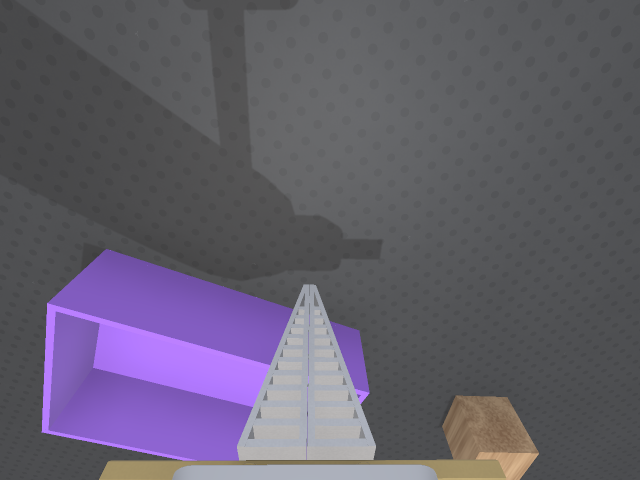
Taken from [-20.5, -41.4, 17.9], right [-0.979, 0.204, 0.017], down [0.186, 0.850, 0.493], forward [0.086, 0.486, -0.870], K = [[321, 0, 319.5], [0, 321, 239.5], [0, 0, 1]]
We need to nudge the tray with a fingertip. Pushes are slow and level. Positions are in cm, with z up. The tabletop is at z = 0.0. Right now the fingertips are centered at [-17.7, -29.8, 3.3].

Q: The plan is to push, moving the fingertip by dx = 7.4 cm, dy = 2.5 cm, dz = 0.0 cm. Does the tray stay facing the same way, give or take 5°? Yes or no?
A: No
